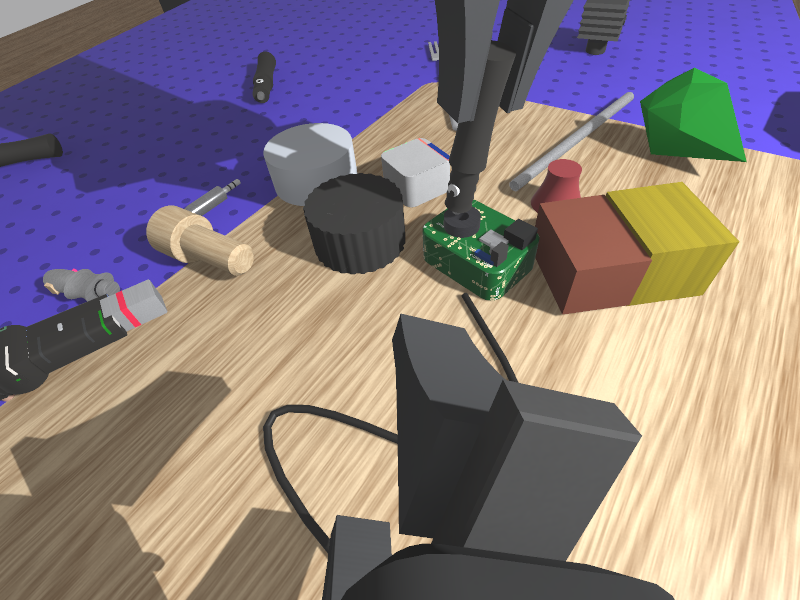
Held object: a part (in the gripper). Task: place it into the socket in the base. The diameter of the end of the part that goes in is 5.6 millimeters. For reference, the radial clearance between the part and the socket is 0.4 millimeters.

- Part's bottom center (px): (456, 211)
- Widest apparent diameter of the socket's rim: 14 px
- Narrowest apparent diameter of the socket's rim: 9 px
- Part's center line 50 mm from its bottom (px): (478, 111)
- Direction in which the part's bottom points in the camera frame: [-0.07, 0.61, 0.79]
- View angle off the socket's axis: 51.3°

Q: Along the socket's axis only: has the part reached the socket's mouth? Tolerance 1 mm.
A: Yes
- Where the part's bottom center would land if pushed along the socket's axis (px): (456, 212)

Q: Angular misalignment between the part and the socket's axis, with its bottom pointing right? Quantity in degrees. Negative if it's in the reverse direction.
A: -8.3

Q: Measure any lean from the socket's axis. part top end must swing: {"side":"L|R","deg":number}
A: {"side":"L","deg":8.3}

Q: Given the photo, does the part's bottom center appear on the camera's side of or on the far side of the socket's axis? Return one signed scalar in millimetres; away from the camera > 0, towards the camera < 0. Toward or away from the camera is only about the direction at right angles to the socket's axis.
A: 2.4

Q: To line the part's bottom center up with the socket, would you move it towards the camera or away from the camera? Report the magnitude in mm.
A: Towards, 2.4 mm

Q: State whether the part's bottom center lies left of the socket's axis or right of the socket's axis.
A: Left

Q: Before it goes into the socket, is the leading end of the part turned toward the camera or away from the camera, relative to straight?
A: away

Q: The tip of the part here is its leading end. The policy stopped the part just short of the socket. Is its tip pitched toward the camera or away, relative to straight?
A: Its tip is pitched away from the camera.
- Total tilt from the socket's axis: 8.5°
